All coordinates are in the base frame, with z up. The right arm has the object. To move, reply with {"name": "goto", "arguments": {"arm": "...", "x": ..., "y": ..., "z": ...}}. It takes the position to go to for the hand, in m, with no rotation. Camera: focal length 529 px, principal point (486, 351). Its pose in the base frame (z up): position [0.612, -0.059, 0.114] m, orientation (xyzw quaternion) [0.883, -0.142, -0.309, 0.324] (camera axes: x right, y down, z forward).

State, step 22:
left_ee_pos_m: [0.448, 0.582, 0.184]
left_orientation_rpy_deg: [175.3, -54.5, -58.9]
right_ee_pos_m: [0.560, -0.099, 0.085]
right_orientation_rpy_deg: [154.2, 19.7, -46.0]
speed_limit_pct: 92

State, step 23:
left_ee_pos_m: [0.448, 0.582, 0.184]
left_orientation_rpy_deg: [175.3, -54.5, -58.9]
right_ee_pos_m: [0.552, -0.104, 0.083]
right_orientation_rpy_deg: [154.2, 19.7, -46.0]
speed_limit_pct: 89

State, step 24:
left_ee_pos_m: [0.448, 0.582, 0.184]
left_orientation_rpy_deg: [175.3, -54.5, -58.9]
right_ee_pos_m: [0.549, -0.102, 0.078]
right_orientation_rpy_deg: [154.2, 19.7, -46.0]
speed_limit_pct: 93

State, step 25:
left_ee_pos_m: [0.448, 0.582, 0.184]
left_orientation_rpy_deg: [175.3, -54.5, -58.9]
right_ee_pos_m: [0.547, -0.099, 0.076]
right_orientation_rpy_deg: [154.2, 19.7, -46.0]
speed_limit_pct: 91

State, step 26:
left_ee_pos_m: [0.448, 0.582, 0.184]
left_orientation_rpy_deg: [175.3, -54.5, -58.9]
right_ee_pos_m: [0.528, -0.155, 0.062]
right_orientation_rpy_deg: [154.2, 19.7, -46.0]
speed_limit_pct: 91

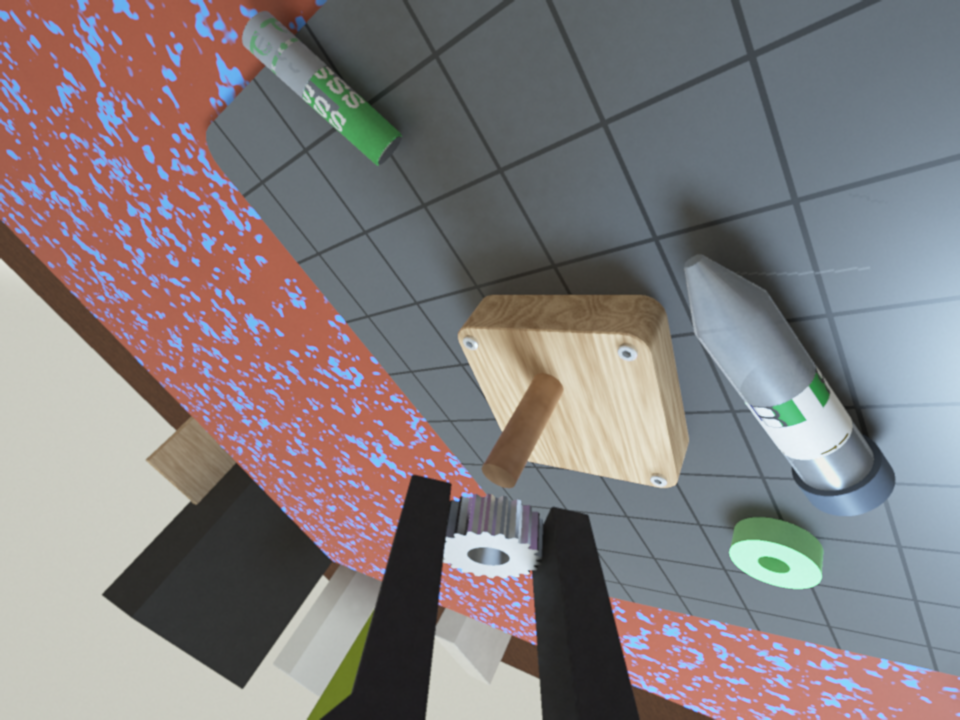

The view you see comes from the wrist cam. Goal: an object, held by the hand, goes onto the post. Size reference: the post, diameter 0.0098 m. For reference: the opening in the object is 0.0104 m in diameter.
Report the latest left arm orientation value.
[175.3, -54.5, -58.9]
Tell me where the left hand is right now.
[0.448, 0.582, 0.184]
